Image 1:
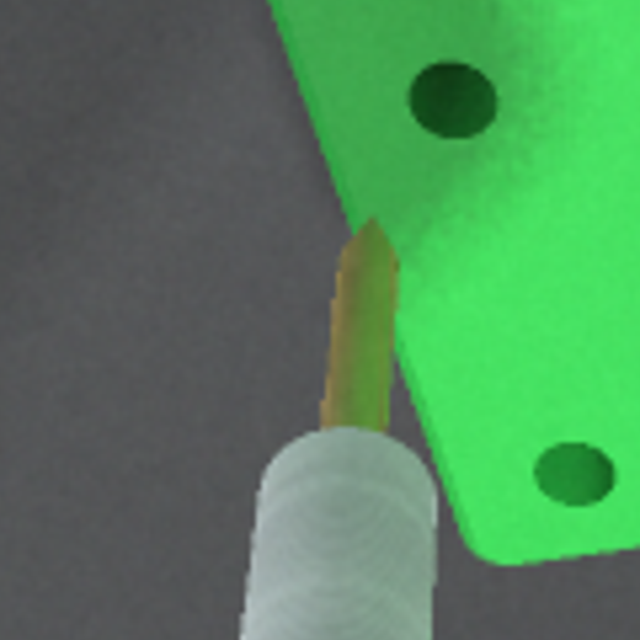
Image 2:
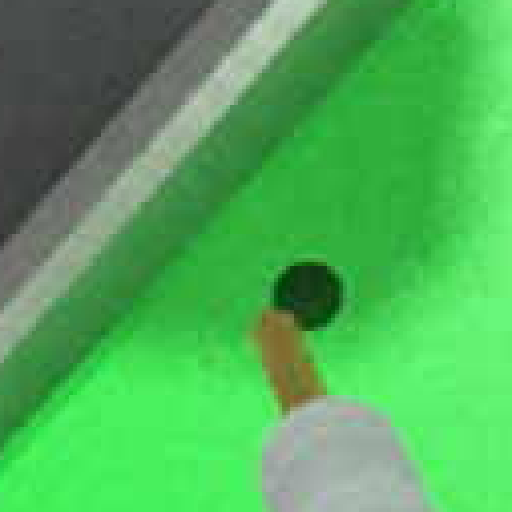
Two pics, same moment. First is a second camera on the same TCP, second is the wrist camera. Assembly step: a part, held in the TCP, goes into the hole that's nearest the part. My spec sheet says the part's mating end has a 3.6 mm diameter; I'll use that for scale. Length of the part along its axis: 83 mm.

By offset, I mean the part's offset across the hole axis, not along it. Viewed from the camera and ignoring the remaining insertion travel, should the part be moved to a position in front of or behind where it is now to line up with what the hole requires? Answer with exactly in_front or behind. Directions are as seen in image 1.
in_front
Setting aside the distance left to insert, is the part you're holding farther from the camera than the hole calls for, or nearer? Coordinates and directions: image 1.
Farther
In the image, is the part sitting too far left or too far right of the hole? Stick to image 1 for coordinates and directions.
Left
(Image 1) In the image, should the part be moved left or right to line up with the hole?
Right
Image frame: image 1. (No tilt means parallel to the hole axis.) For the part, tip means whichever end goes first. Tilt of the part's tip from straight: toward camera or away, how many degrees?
Away, 7°
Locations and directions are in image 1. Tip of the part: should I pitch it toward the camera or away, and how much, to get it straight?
Toward, 7°
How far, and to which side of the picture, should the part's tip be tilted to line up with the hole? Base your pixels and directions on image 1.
4° to the right
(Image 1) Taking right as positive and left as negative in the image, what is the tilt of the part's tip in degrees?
-4°
